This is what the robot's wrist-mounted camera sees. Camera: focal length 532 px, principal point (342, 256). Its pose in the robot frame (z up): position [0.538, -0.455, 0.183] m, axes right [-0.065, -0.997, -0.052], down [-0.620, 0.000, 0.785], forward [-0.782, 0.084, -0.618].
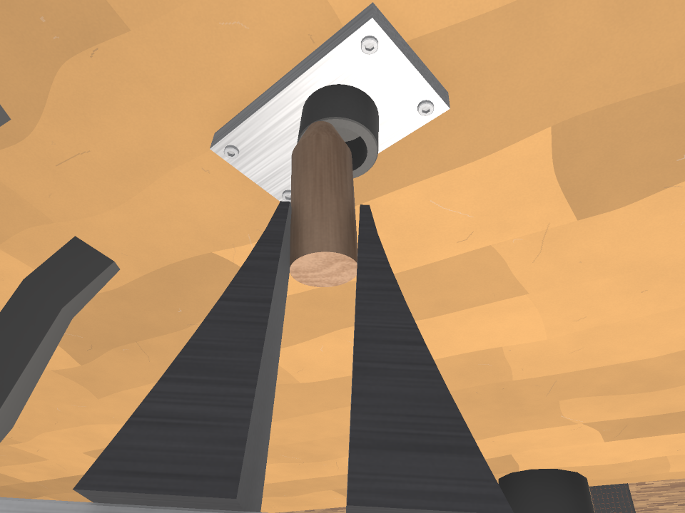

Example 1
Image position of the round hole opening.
(337, 151)
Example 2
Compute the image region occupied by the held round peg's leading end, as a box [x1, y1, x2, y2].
[307, 121, 335, 141]
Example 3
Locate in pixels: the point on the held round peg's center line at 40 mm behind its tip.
(323, 245)
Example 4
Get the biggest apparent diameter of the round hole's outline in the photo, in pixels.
60 px
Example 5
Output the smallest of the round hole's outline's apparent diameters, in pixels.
46 px
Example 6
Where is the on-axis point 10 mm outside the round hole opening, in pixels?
(335, 174)
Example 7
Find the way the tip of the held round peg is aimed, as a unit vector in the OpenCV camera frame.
[-0.04, -0.85, 0.53]
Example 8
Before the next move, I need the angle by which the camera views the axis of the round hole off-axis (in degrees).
40.7 deg
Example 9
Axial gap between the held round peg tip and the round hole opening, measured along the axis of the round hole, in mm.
0.7 mm
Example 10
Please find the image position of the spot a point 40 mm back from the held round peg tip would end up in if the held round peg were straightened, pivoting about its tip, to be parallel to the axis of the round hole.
(308, 235)
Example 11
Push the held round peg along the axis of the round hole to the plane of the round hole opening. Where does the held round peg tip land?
(321, 129)
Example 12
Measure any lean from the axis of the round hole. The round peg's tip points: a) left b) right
a
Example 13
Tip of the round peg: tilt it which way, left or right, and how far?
5.7° to the right
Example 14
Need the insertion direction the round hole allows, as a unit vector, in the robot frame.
[0.00, 0.00, -1.00]
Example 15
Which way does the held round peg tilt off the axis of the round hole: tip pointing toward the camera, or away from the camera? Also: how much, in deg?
toward, 5.5 deg
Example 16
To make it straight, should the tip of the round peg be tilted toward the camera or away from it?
The tip should be tilted 5.5° away from the camera.
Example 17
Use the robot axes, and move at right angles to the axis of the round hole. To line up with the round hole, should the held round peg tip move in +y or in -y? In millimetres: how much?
-y, 4.1 mm
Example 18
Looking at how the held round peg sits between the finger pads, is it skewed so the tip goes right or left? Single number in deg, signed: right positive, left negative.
-5.2
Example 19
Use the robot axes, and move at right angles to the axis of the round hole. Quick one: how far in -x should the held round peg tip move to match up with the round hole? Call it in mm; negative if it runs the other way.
8.3
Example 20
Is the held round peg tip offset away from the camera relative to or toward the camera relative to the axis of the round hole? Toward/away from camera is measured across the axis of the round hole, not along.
toward
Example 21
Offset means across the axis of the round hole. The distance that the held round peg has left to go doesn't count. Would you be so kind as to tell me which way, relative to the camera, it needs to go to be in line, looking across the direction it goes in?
Away from the camera
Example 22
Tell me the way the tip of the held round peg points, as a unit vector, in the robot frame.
[0.11, 0.08, -0.99]
